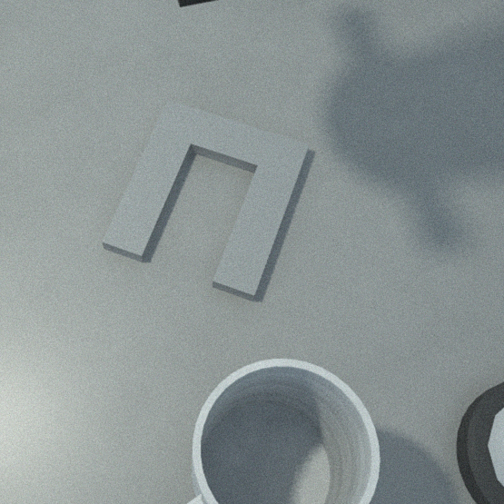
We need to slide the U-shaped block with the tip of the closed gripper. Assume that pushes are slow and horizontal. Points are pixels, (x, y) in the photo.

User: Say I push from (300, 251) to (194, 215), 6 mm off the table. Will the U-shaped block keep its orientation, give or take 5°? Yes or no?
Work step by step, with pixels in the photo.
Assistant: In the photo, it goes mostly left.
The center of mass is at (212, 186).
The push's line passes below the center of mass.
Pushing left, below the center of mass, turns it clockwise.
Answer: No
